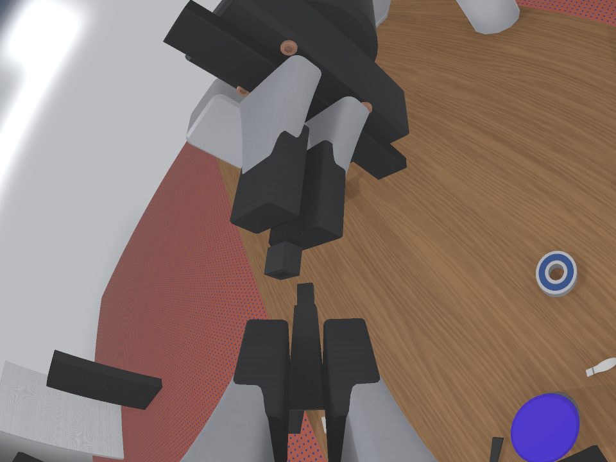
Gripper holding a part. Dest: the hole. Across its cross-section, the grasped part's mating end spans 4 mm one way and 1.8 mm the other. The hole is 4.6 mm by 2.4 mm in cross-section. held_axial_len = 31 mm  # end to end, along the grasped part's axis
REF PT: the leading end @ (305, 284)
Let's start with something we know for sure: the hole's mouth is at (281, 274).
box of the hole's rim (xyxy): [271, 271, 291, 277]
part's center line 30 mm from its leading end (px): (307, 404)
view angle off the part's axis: 65.4°
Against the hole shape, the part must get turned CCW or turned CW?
CCW
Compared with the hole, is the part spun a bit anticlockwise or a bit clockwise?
clockwise
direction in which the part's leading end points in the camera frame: [-0.01, -0.83, 0.56]
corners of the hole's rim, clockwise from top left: (271, 275), (283, 271), (291, 274), (279, 277)
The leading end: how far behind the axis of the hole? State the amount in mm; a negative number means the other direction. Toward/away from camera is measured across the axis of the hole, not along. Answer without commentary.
4.5
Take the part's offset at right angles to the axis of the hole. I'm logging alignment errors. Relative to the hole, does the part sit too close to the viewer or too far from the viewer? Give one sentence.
It sits too far from the viewer.
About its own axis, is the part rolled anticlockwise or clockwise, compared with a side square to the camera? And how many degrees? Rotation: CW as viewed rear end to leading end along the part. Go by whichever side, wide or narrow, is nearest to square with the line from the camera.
Hard to tell from this view: somewhere between 4.0° anticlockwise and 33.0° anticlockwise. A closer look or another angle would help.
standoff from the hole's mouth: 0.5 mm
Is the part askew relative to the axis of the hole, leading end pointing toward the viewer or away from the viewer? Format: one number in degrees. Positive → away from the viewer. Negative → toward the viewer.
9.3
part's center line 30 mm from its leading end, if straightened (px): (293, 404)
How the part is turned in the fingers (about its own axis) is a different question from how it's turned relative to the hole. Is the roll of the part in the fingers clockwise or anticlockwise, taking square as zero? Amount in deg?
Unclear from this view: somewhere between 12.0° clockwise and 17.0° anticlockwise. I'd look again from closer, or from another side.
